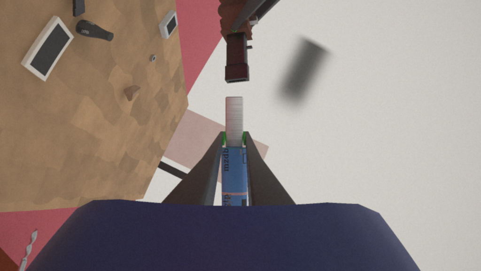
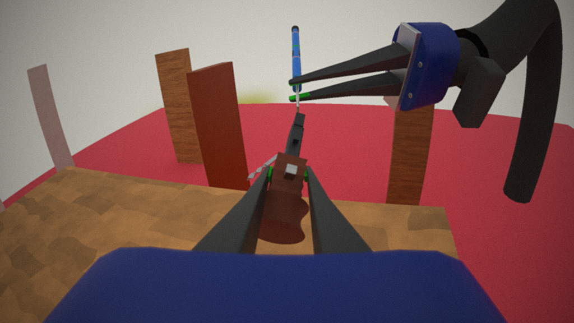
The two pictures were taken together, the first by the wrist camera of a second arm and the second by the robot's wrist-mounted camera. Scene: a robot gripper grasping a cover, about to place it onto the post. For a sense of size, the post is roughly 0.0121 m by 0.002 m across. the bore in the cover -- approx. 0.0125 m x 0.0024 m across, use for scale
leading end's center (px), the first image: (237, 80)
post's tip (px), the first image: (234, 96)
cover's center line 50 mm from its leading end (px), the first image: (236, 23)
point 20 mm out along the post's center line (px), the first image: (234, 68)
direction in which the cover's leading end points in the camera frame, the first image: [0.01, 0.98, -0.18]
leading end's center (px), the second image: (298, 121)
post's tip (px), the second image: (297, 112)
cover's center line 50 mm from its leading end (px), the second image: (285, 183)
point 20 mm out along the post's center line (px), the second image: (298, 132)
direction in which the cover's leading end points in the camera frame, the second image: [0.17, -0.78, 0.61]
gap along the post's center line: 11.4 mm
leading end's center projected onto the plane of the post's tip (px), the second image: (297, 110)
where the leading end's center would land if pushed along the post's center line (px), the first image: (237, 96)
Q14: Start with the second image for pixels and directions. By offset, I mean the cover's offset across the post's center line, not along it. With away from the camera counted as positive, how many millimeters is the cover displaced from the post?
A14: -1.9 mm
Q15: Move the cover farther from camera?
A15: Yes
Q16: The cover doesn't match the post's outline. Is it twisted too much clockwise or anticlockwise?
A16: clockwise
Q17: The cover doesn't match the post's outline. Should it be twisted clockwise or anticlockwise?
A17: anticlockwise
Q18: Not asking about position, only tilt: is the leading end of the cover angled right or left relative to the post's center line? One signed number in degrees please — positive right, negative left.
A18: 9
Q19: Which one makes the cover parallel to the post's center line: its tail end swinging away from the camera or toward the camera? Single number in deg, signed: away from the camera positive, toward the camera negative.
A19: 0
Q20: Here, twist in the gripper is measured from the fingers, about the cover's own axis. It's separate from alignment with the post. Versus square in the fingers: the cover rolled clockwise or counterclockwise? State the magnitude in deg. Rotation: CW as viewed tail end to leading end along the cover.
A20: clockwise, 14 degrees
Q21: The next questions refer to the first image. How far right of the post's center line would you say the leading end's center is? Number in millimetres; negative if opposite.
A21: 1.9
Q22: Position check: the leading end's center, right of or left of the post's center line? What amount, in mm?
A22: right, 1.9 mm
